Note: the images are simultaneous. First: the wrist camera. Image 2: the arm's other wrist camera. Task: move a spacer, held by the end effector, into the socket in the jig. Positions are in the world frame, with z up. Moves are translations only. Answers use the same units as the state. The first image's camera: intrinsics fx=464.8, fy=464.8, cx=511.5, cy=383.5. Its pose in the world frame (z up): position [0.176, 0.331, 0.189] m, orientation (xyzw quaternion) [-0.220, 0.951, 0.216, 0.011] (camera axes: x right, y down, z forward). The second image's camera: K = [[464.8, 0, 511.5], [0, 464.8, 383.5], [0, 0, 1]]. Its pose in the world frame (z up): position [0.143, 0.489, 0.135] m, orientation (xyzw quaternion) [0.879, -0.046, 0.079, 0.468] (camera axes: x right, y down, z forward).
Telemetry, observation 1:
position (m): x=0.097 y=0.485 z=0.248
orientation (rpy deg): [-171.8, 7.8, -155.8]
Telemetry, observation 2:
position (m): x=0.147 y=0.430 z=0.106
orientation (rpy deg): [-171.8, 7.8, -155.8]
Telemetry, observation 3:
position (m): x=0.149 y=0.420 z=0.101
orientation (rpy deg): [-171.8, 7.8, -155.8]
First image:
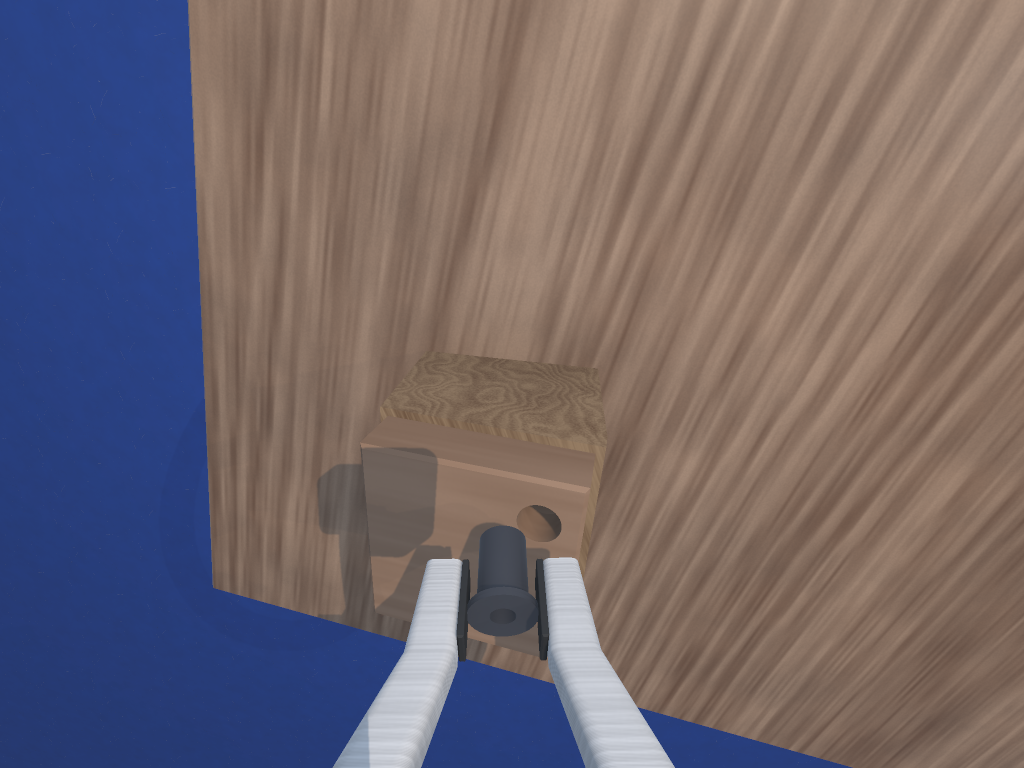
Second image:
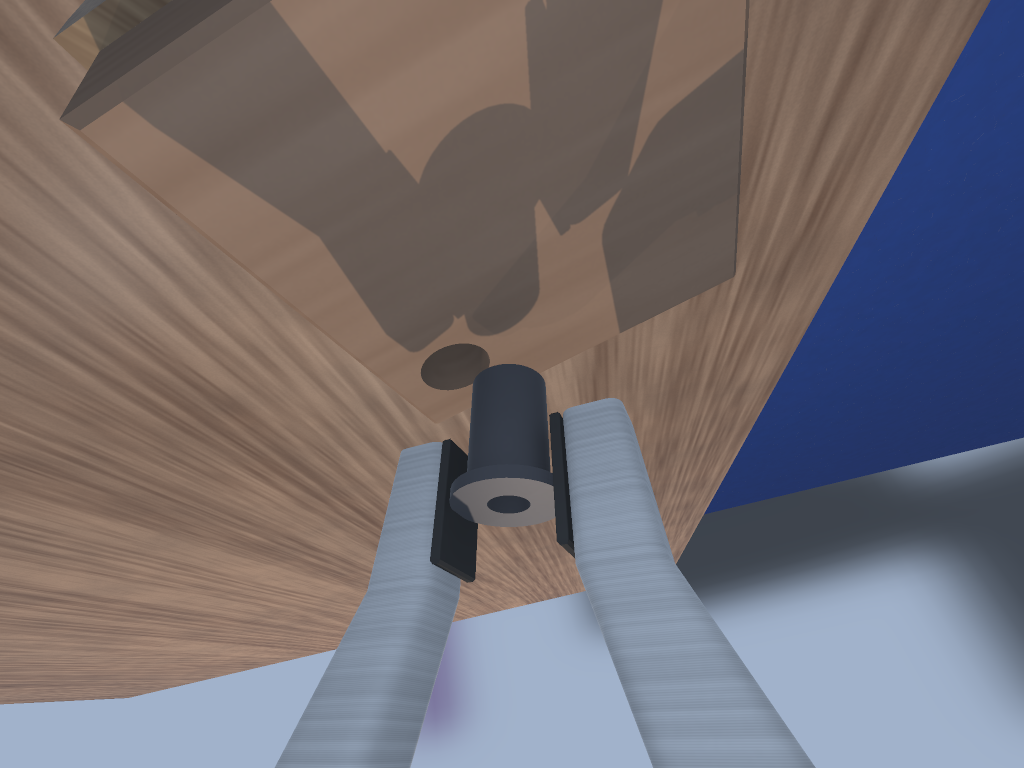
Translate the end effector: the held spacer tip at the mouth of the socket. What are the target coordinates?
x=0.140 y=0.416 z=0.092
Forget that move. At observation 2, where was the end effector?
x=0.147 y=0.430 z=0.106
